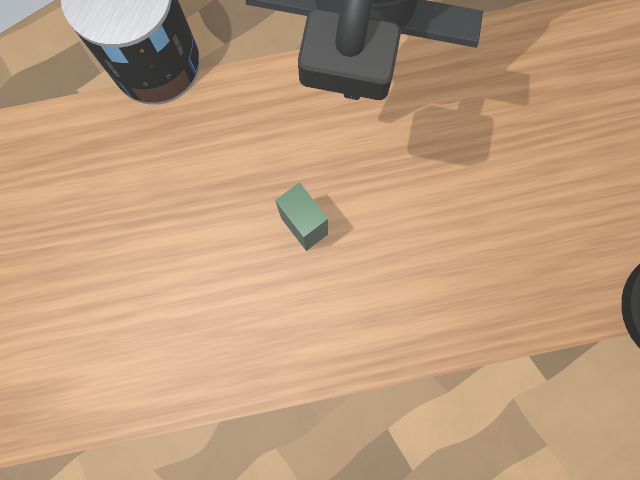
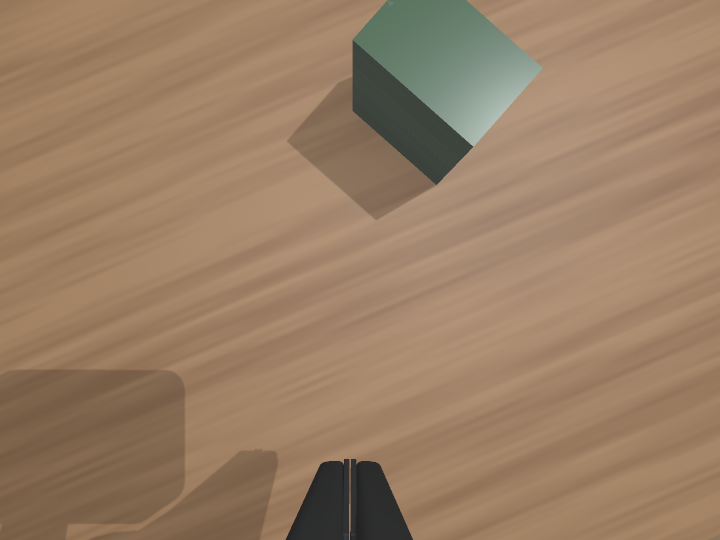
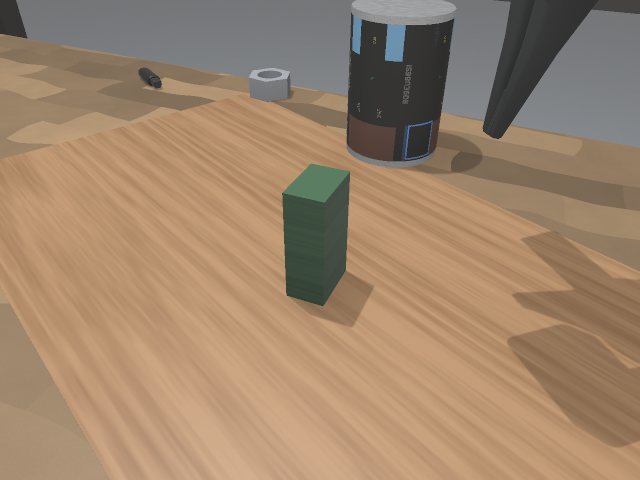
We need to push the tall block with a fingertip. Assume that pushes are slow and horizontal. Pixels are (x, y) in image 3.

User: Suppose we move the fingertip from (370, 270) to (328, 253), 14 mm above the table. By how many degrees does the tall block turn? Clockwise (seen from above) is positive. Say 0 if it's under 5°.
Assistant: -31
